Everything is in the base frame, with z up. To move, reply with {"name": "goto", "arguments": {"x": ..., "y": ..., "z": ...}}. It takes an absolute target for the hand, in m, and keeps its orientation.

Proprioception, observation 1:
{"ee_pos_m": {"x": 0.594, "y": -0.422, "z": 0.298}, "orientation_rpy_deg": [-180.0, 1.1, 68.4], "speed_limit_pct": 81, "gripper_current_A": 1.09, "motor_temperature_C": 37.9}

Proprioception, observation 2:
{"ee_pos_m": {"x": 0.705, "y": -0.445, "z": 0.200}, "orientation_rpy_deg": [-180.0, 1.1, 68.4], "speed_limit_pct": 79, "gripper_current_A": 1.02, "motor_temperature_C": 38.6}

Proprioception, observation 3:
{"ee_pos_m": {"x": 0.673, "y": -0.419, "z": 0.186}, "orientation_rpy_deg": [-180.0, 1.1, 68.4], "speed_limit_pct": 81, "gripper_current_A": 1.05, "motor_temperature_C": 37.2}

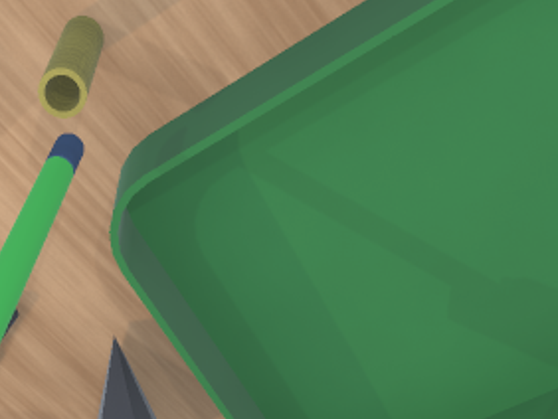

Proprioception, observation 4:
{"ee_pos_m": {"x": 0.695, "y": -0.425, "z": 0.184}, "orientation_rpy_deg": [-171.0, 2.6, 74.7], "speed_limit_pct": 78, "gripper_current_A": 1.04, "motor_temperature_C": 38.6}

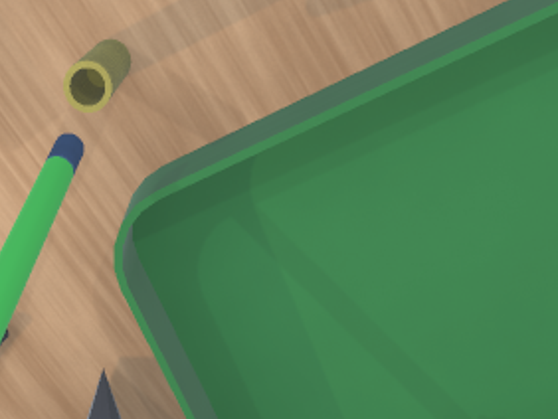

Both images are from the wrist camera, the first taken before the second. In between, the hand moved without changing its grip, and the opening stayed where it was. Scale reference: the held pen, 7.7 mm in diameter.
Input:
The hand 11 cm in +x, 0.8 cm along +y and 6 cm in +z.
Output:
{"name": "goto", "arguments": {"x": 0.805, "y": -0.417, "z": 0.244}}
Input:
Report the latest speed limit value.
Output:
78%
